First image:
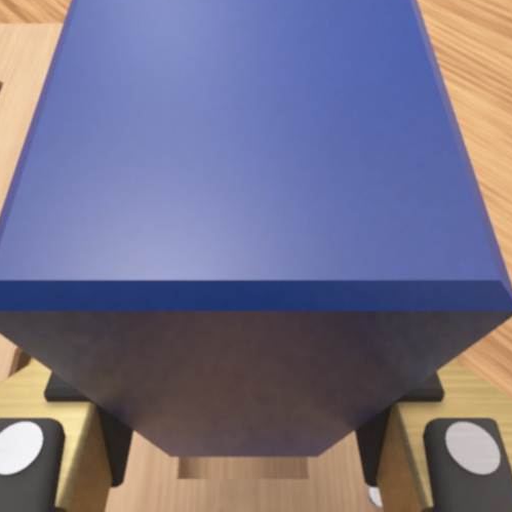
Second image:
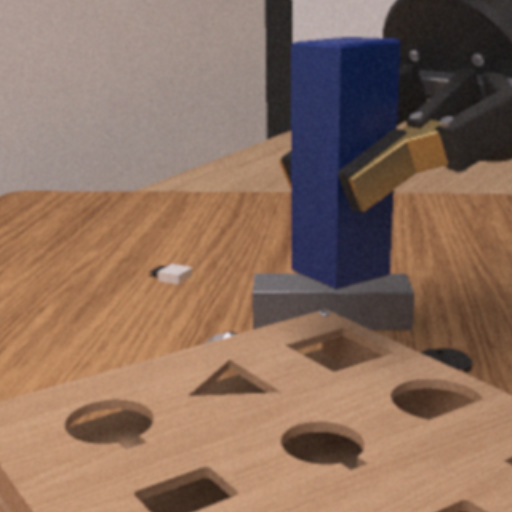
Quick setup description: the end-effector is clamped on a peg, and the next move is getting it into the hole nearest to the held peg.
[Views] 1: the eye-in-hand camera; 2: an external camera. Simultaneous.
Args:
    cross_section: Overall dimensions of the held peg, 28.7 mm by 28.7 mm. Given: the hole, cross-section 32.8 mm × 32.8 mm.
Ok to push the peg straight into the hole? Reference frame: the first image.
Yes. It's lined up and straight, so push it straight in.
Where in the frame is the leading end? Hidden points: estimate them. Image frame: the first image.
[244, 377]
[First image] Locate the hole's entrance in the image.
[243, 403]
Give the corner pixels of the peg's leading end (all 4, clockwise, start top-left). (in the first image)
[187, 314], [301, 314], [310, 450], [178, 450]
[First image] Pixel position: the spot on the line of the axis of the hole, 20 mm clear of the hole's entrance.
[243, 389]
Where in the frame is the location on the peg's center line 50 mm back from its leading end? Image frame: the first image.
[244, 301]
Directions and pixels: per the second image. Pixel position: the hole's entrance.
[338, 348]
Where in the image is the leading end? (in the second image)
[339, 274]
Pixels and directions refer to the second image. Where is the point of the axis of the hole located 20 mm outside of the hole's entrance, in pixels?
[339, 305]
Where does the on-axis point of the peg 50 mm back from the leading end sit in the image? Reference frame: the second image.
[342, 155]
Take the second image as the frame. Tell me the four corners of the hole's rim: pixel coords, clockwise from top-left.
[284, 345], [343, 327], [394, 352], [334, 372]
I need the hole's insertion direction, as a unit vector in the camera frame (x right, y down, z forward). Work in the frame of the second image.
[0.05, 0.94, 0.33]
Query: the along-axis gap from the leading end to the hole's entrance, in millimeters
33.8 mm
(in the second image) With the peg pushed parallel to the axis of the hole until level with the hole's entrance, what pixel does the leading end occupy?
[338, 348]
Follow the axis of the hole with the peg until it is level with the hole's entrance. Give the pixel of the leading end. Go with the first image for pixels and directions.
[243, 403]
